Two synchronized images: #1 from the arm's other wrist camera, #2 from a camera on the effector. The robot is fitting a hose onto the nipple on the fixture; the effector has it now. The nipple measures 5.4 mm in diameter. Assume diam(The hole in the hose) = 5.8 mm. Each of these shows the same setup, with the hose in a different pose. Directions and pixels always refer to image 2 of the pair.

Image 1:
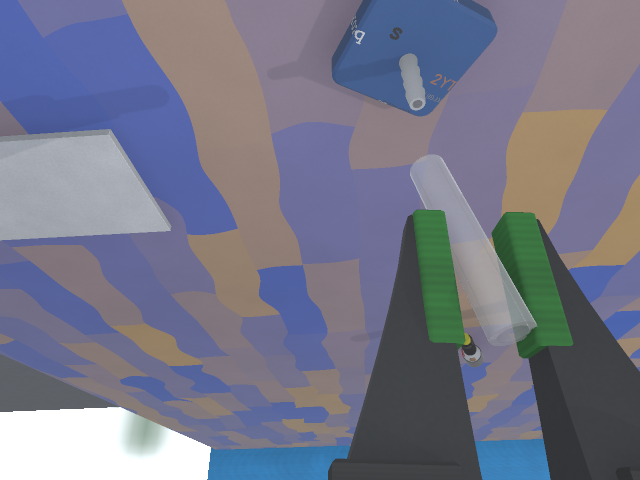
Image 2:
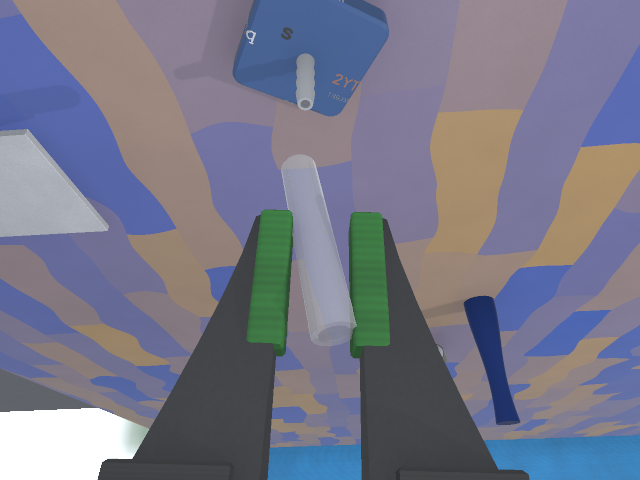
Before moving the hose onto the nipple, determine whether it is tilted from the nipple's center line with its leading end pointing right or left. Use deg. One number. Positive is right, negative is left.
-9
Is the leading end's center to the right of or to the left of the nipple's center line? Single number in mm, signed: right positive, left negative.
-1.6
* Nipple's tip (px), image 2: (305, 104)
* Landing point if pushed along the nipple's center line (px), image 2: (299, 101)
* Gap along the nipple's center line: 24.2 mm

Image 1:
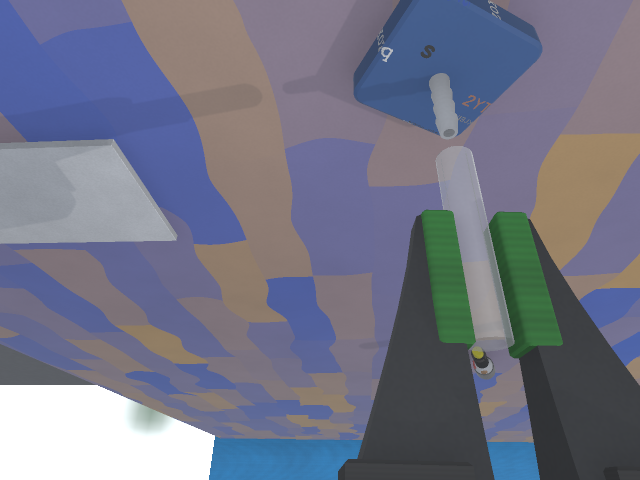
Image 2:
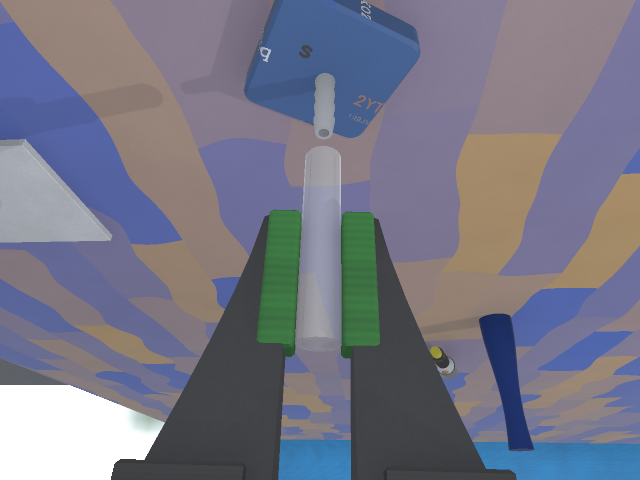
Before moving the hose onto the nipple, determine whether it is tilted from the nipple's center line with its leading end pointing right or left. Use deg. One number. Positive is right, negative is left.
0
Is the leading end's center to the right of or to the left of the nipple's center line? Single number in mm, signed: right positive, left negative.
0.0
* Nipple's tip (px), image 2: (323, 133)
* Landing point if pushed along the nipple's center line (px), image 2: (323, 133)
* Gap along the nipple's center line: 8.0 mm

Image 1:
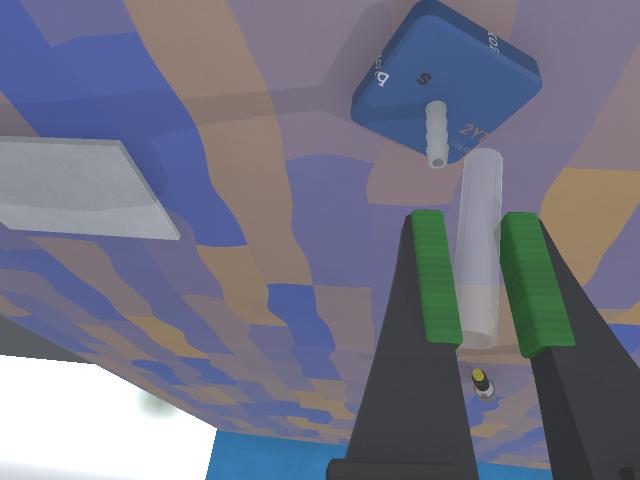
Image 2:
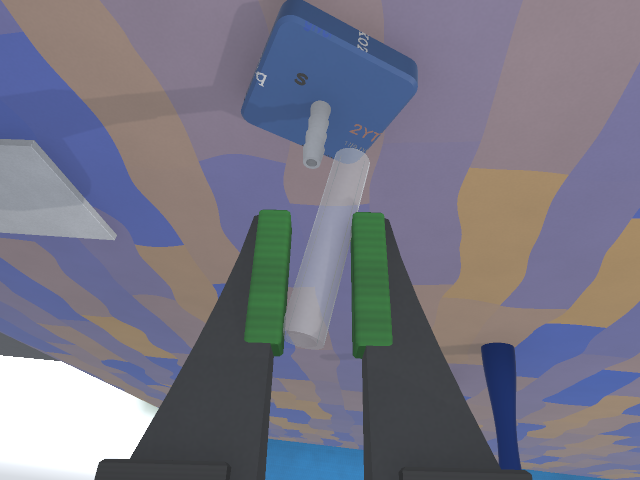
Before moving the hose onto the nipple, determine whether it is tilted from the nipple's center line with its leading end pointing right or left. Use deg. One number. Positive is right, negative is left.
+7
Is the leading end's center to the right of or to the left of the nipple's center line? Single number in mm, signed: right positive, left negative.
+9.5
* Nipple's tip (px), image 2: (311, 162)
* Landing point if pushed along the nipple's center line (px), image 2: (352, 157)
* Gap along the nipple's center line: 0.6 mm

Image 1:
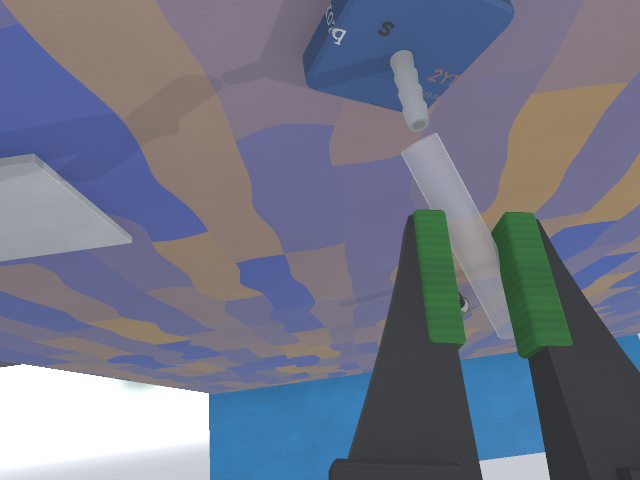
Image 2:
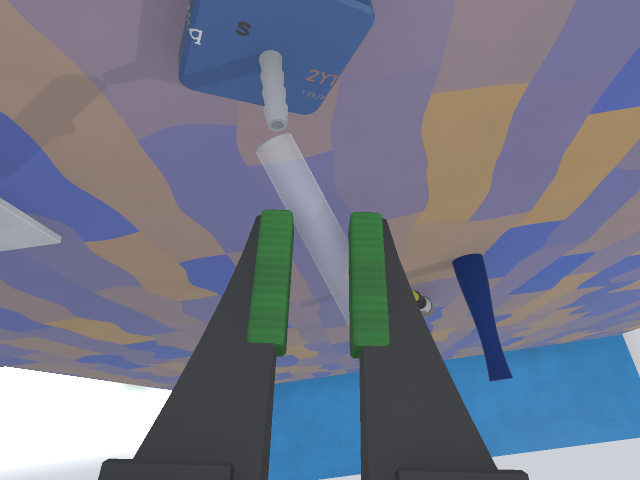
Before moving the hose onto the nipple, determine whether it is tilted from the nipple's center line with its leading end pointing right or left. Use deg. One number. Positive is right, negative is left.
-22
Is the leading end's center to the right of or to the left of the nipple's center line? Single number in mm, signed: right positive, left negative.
-1.3
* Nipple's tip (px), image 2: (277, 125)
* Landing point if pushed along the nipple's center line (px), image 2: (271, 124)
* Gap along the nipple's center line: 4.7 mm
